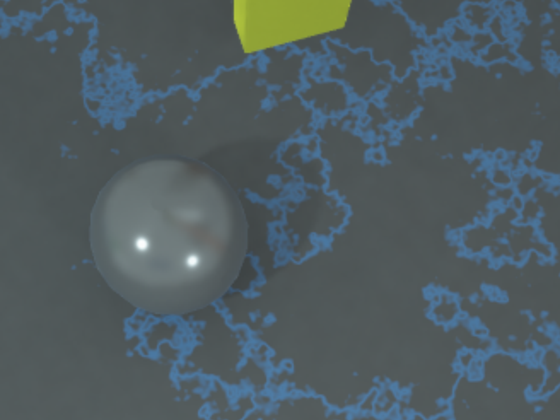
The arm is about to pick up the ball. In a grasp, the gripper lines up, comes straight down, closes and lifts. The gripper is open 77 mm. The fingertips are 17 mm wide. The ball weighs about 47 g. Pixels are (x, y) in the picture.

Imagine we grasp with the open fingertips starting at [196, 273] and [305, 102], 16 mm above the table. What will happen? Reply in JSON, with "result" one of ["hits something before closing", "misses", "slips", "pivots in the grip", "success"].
{"result": "hits something before closing"}
